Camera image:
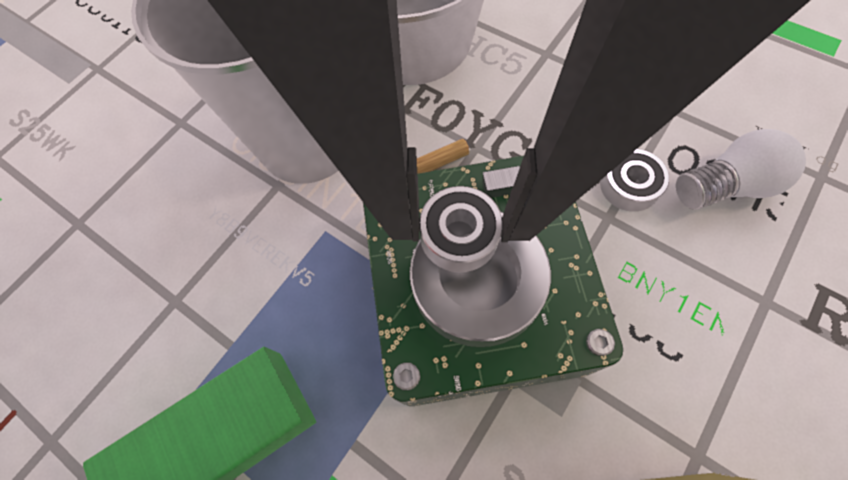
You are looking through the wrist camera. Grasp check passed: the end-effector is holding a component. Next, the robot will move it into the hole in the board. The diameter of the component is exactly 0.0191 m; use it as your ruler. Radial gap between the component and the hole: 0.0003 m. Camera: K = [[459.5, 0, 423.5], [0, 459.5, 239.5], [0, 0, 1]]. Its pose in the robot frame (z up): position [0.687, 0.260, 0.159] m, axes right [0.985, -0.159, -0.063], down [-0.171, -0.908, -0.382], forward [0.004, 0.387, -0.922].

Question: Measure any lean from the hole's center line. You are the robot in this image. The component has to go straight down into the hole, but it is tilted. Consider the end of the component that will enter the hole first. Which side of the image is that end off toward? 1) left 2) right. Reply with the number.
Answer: 1
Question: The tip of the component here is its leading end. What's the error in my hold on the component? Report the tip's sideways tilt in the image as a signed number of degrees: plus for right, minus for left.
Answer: -3°
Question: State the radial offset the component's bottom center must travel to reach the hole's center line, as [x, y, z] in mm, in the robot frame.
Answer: [3.2, -9.2, 0.0]
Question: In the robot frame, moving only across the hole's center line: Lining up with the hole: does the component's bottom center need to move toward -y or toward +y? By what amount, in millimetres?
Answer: 9 mm -y
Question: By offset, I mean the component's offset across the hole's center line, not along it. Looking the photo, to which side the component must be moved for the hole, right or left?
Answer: Right
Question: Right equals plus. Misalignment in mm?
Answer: -6 mm
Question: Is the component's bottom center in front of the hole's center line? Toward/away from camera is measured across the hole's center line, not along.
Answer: No
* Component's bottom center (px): (459, 234)
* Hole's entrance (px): (479, 270)
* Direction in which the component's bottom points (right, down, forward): [0.01, 0.37, 0.93]
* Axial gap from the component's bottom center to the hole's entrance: 2 mm
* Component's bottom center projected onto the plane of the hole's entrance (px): (459, 238)
